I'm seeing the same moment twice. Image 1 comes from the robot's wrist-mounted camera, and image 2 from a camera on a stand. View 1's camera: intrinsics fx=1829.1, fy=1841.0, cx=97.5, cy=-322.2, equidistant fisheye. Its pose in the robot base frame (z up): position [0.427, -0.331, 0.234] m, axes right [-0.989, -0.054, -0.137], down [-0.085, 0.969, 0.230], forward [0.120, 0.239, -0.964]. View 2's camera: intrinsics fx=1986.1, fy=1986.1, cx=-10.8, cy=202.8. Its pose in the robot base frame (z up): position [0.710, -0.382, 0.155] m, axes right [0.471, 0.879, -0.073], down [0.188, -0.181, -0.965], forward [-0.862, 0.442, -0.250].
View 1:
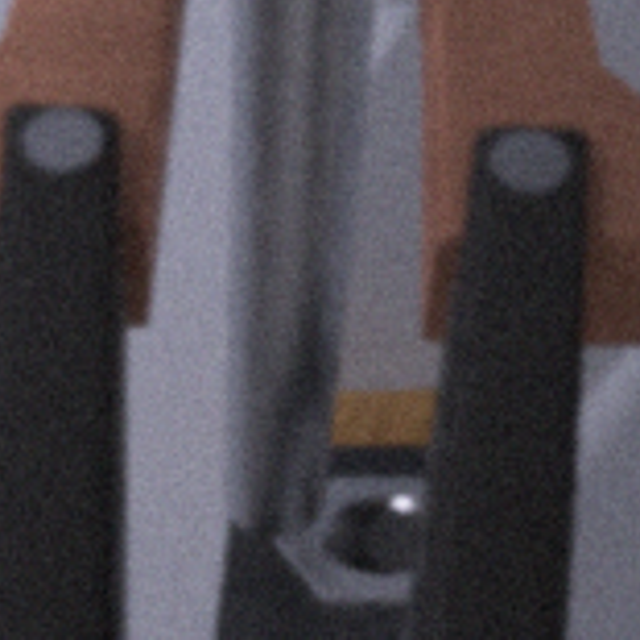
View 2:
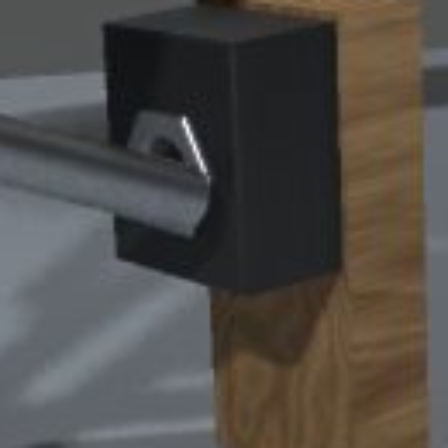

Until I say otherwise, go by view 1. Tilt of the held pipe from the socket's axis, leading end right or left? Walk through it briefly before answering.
Leading end at [274, 494]
50 mm back along its center line: [291, 238]
If it were straight, that would be at [267, 108]
The difference has a component of 27.1 px right
At about 10.24 px/mm, that's 27.1 / 10.24 = 2.6 mm
Its back end leans asin(2.6 / 50) = 3° that way, so its leading end points left
Final answer: left
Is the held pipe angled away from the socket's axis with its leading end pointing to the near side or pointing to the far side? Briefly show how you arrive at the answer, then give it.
If it were straight, the held pipe would be seen about 51° from end-on
It's seen about 29° from end-on
Its back end leans 51 - 29 = 22° to the near side, so its leading end points to the far side
Final answer: far side
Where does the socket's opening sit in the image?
[384, 535]
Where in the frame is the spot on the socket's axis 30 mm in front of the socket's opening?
[389, 320]
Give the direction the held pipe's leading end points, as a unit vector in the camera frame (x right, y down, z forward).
[0.04, 0.81, 0.59]
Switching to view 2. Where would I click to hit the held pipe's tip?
[188, 198]
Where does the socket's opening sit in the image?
[163, 173]
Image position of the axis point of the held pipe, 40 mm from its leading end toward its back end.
[3, 150]
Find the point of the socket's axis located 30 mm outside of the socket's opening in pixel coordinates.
[30, 206]
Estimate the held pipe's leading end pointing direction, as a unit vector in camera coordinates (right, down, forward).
[0.82, 0.20, 0.54]
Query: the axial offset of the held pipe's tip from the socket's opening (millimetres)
4.8 mm
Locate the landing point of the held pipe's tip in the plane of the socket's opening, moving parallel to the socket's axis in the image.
[208, 193]
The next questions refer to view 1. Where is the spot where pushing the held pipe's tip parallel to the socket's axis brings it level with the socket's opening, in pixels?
[275, 525]
